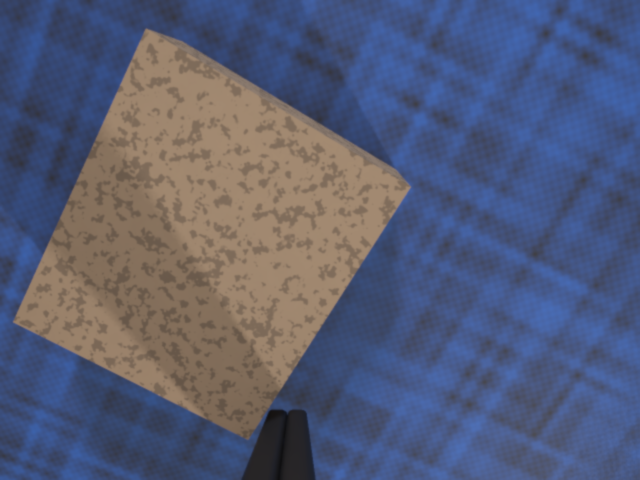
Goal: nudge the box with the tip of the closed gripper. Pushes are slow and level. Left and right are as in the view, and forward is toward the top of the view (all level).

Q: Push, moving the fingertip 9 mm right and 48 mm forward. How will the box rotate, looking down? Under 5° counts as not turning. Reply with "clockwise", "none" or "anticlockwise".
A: anticlockwise
